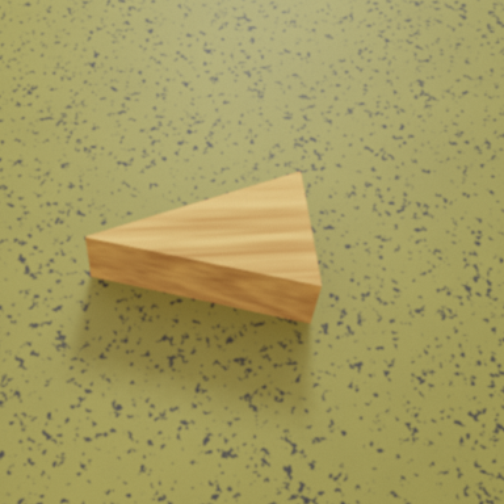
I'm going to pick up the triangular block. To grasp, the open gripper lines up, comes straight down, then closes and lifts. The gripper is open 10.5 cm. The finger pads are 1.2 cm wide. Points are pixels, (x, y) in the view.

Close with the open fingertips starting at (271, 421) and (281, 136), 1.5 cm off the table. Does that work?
Yes.
